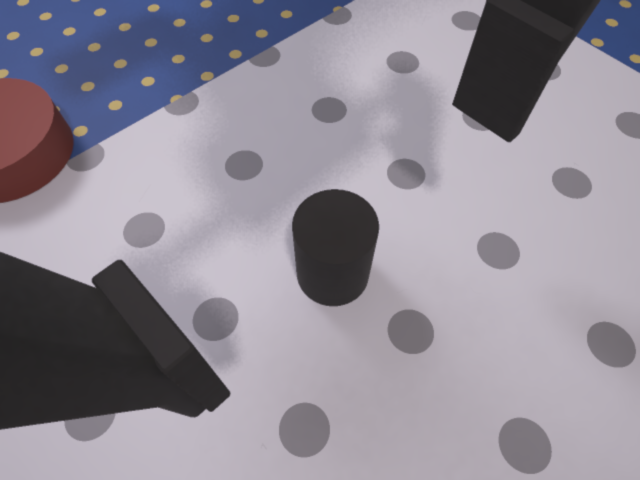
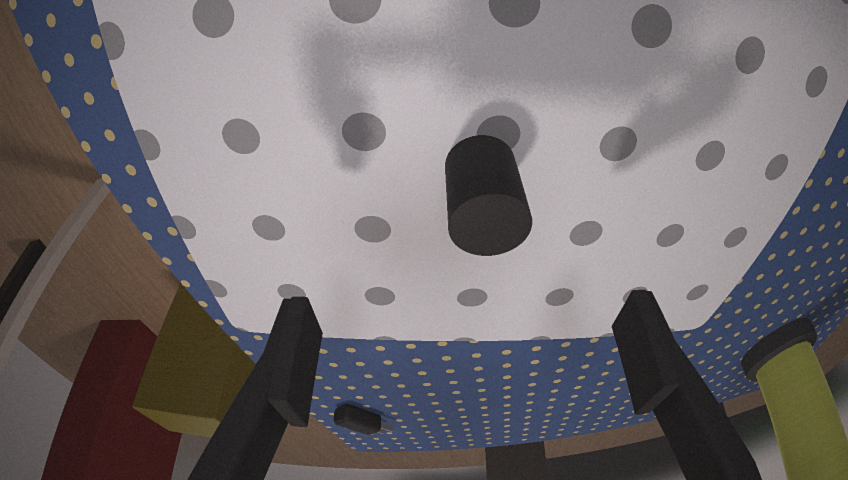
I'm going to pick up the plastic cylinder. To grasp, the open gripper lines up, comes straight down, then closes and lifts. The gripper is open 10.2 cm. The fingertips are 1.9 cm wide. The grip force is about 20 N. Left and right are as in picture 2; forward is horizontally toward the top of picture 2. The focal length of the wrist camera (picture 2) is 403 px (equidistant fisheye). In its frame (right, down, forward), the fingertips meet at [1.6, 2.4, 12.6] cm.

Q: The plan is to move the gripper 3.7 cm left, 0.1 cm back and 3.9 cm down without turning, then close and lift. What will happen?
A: A finger hits the plastic cylinder on the way in.

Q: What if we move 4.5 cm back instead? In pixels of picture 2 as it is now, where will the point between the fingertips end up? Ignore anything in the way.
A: [462, 376]

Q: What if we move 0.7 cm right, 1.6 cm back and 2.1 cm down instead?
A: [483, 294]
